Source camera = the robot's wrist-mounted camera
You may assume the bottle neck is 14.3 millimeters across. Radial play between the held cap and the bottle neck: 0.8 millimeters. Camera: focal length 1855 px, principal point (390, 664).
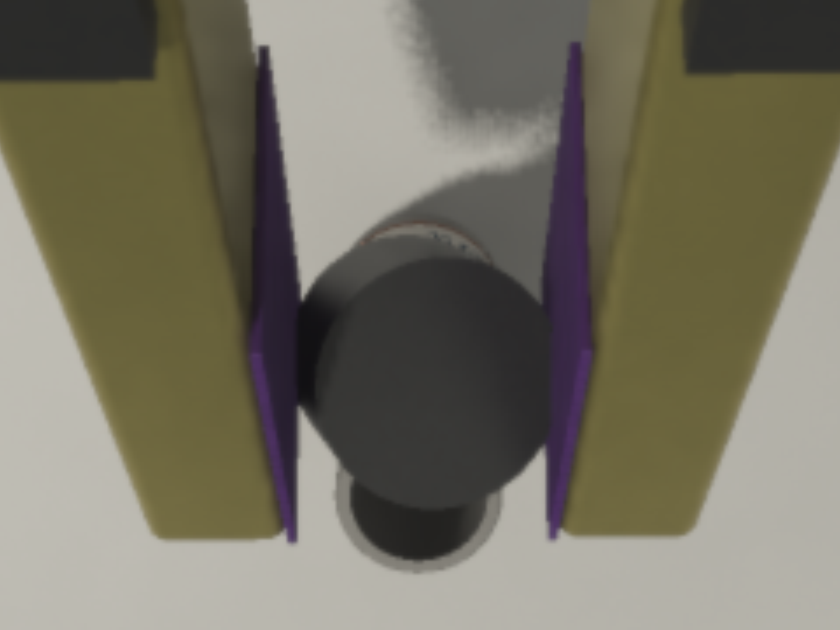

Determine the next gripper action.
Tilt the held cap's back end 12° left and 7° to the far side, pivoting on its leading end. Move the held cap 1.3 mm right and 14.2 mm to the far side. Then push it straight on.

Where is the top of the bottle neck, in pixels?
(418, 498)

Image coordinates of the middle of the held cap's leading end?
(403, 353)

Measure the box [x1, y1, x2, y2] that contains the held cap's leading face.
[288, 234, 516, 467]

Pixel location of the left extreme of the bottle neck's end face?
(334, 497)

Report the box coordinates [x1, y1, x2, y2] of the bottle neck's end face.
[334, 418, 502, 574]

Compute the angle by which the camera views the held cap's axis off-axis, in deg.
16°

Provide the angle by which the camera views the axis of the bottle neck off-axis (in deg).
22°

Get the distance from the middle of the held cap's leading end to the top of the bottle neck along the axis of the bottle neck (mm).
4.6 mm

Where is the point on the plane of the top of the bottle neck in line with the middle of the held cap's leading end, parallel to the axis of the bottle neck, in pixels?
(403, 335)

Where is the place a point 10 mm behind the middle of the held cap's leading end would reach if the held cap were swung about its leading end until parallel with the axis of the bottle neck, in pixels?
(402, 394)
